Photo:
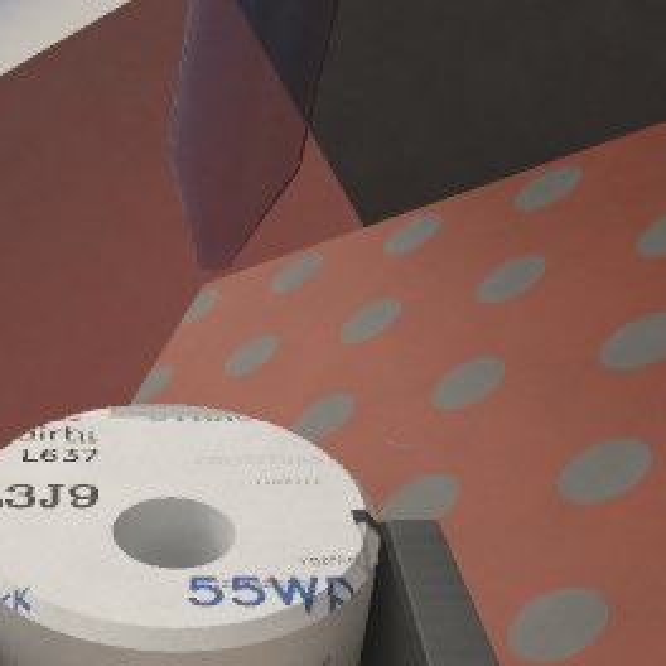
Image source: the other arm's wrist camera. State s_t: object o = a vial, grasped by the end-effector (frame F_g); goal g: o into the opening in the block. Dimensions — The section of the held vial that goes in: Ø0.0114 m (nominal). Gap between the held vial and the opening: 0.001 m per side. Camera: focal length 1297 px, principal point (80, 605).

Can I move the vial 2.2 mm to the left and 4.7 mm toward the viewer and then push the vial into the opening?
No. That move goes the wrong way. Tilt the vial's tail end 7° to the left and 3° away from the viewer, pivoting on its tip. Move the vial 2.2 mm to the left and 4.7 mm away from the viewer. Then slide it straight in.
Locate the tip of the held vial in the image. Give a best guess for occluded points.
(212, 263)
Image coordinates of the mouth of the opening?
(173, 531)
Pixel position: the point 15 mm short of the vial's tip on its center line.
(245, 97)
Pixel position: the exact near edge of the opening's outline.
(171, 568)
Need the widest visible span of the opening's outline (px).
124 px
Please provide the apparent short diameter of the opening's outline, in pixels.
71 px
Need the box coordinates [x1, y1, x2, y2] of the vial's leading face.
[197, 256, 228, 271]
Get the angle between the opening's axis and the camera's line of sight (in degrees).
55°
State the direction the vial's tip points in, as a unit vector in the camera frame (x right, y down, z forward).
[-0.11, 0.73, 0.67]
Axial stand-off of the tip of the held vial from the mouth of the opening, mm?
32.8 mm
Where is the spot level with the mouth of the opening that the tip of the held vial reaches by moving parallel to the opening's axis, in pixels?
(192, 558)
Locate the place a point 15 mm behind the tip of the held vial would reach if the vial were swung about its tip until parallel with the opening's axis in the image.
(223, 92)
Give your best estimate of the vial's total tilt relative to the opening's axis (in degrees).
8°
